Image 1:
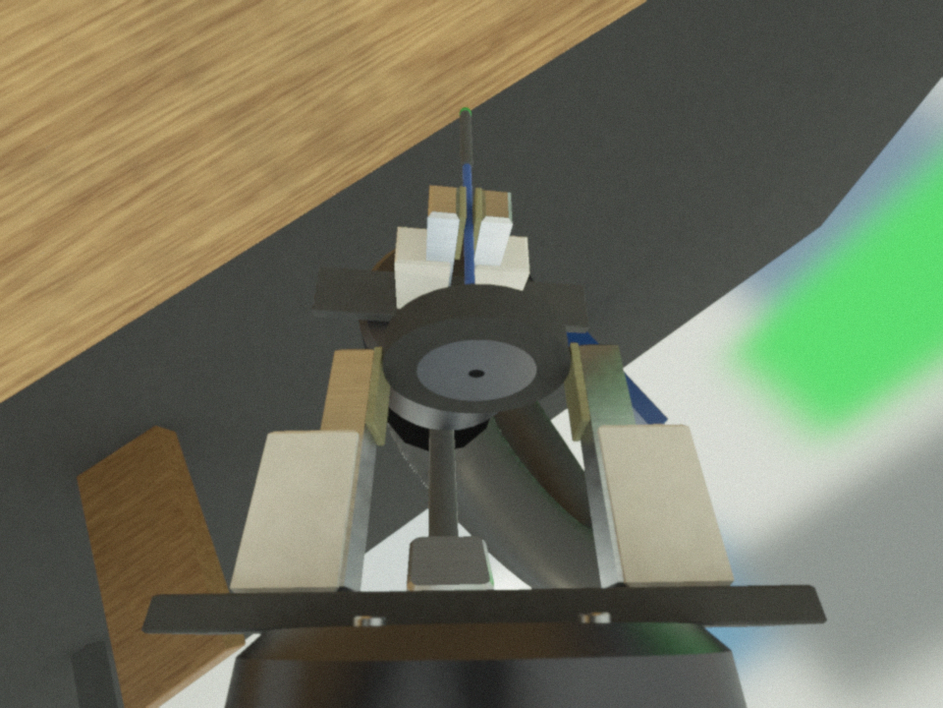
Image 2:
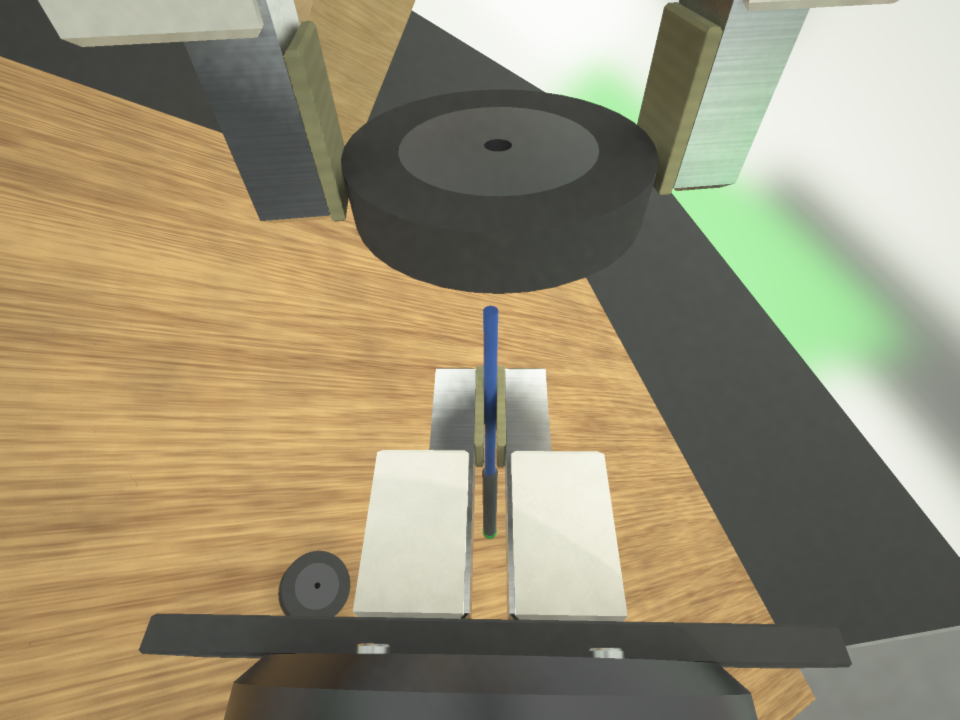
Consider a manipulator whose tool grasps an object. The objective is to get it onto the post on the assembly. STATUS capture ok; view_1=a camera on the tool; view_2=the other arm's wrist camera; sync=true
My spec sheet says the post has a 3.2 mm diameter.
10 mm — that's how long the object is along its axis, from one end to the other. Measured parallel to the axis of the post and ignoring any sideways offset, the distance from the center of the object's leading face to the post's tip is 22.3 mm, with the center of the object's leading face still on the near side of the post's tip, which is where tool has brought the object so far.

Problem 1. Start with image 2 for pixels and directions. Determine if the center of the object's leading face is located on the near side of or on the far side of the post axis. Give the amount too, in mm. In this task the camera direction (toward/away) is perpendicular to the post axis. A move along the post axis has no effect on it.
0.5 mm to the far side
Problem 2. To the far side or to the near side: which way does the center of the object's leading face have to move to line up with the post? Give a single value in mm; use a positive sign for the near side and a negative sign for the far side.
0.5
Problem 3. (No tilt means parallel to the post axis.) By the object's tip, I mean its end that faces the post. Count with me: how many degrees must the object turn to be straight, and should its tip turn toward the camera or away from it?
4 degrees, toward the camera.
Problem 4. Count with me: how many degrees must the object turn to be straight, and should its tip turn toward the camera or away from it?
4 degrees, toward the camera.
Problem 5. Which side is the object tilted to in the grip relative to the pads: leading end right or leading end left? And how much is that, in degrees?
0 deg
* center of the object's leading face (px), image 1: (475, 341)
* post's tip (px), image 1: (470, 282)
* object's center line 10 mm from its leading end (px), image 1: (476, 373)
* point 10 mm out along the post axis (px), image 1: (470, 307)
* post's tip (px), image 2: (490, 310)
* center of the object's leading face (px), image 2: (497, 205)
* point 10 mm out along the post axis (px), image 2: (490, 268)
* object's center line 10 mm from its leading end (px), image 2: (498, 145)
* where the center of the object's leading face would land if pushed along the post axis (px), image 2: (495, 308)
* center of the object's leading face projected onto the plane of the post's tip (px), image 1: (473, 281)
